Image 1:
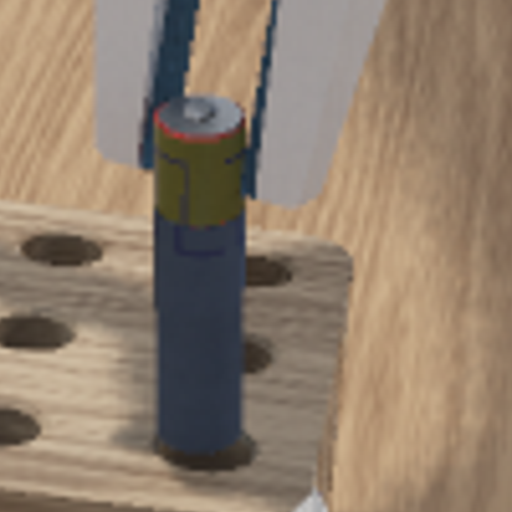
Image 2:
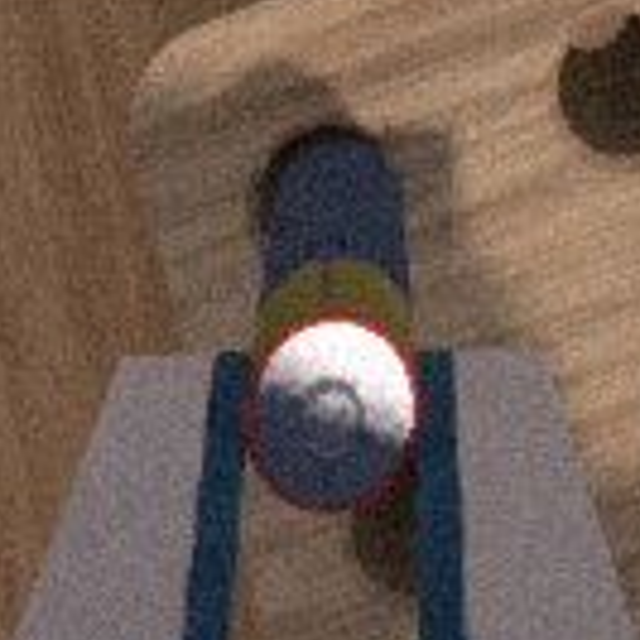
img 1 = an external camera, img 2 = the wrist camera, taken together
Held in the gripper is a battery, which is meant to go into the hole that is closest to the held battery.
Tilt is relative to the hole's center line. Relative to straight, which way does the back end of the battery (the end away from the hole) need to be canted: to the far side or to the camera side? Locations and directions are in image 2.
Far side
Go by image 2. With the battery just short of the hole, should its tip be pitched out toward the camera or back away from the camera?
Out toward the camera
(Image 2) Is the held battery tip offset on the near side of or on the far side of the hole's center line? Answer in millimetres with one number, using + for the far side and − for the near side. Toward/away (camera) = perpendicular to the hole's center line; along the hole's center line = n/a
-0.1
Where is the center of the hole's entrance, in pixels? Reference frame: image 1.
(205, 446)
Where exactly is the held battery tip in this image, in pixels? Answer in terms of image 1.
(198, 429)
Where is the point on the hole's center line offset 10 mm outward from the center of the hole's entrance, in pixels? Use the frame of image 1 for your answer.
(211, 372)
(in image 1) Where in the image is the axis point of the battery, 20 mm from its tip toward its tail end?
(199, 291)
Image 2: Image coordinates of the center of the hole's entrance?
(325, 202)
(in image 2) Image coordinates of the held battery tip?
(337, 212)
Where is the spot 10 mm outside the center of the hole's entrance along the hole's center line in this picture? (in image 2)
(323, 259)
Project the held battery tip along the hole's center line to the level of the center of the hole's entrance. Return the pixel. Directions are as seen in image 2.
(338, 202)
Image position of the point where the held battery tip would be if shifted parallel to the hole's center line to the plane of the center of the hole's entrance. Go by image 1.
(197, 444)
